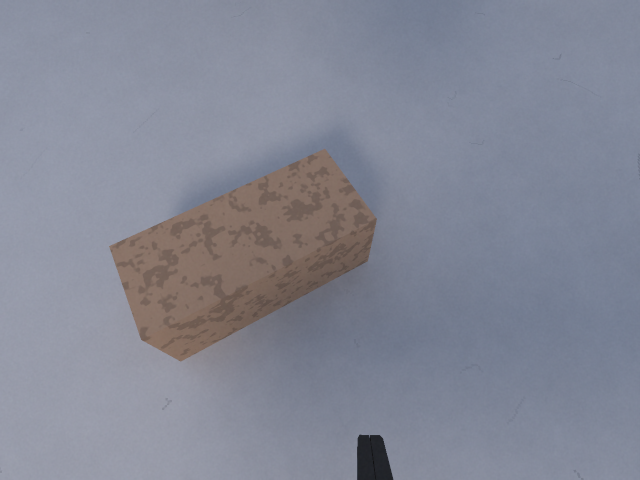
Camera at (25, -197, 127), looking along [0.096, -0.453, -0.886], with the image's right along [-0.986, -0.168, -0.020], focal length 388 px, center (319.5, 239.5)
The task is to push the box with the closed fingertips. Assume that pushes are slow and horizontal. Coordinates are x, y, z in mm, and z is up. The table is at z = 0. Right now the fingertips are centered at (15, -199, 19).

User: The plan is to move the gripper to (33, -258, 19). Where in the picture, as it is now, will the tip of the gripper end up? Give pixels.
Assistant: (336, 225)

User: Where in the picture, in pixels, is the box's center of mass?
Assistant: (253, 254)

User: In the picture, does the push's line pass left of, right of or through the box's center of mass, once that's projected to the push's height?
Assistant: Right of it

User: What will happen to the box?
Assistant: It slides, and turns counterclockwise by about 15° (seen from above).

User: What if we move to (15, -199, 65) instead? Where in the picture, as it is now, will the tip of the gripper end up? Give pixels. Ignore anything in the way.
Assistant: (398, 439)
